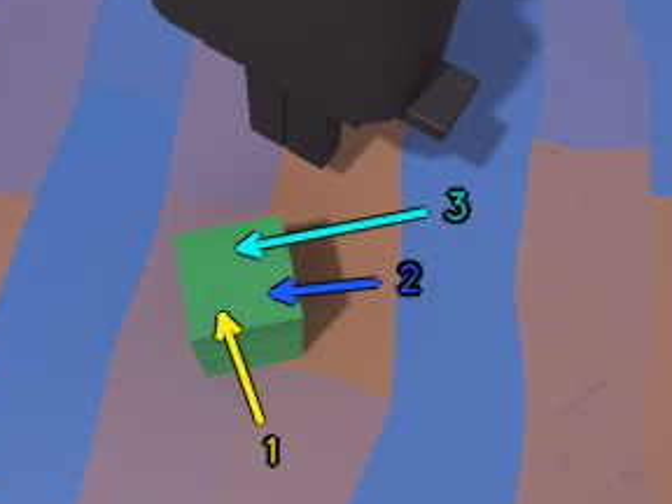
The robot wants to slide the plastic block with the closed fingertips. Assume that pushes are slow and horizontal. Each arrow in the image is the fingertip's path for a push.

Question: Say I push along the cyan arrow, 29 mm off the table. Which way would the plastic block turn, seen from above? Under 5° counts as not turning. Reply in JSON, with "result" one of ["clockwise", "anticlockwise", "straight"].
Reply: {"result": "anticlockwise"}
